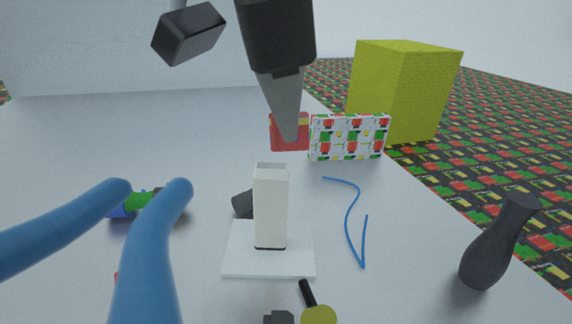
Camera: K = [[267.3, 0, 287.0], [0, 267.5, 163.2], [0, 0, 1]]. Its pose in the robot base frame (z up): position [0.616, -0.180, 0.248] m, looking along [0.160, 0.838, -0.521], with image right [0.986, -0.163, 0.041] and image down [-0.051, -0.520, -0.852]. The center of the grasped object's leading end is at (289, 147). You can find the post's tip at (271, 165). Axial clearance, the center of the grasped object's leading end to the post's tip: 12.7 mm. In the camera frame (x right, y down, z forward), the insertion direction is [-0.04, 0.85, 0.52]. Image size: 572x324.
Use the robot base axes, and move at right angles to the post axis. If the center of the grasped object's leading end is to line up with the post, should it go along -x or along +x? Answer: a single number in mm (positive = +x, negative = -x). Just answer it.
-19.0
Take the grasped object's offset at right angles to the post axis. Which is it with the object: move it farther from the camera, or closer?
Move it closer to the camera, 14.1 mm.
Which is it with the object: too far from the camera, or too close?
Too far from the camera, 14.1 mm.
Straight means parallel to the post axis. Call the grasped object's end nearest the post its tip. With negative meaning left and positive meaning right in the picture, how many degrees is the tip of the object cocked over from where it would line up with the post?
4°
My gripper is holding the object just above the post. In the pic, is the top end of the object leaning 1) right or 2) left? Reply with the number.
2
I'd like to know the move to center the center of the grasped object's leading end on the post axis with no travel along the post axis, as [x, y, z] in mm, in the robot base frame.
[-19.0, -11.2, 0.0]
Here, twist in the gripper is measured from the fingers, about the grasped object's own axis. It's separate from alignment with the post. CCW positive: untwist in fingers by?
+8°
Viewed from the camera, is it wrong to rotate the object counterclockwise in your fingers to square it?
No
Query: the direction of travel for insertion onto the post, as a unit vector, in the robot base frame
[0.00, 0.00, -1.00]
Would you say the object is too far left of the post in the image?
No
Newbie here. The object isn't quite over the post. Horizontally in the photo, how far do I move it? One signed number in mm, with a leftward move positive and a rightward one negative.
+17.0 mm
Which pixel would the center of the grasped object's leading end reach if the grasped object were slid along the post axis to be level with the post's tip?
(289, 158)
